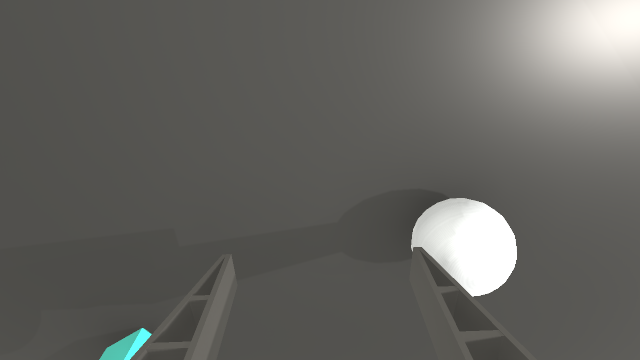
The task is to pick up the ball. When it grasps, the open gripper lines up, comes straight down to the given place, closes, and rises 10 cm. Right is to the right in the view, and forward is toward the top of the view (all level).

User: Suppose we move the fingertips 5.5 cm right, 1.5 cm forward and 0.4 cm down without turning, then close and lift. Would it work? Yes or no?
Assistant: Yes

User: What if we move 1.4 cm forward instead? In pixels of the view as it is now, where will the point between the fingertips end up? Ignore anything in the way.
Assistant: (322, 239)

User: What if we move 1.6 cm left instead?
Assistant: (284, 267)
